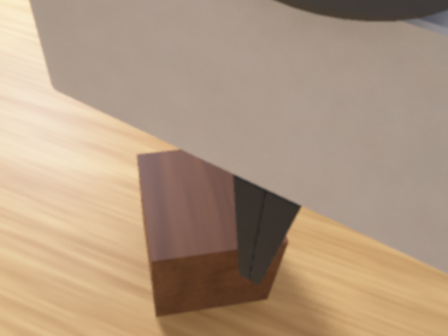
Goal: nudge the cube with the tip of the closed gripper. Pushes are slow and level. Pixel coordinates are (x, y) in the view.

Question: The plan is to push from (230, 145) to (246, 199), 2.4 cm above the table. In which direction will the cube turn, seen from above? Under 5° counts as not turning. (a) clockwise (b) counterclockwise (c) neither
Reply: a
